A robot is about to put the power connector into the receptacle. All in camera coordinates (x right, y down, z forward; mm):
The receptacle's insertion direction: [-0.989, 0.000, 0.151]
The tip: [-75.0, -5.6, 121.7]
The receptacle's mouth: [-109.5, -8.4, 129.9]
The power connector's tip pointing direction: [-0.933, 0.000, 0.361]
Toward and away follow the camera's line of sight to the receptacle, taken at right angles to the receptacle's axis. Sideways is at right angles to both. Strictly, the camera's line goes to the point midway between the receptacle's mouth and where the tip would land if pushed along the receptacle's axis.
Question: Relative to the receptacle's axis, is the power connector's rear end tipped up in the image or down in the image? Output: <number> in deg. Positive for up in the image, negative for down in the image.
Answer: +1
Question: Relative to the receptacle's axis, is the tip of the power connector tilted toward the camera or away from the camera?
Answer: away
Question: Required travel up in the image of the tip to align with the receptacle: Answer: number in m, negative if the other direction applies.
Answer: +0.0026
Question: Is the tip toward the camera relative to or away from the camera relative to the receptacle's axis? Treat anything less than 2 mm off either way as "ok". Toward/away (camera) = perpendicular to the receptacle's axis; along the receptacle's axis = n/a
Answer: toward
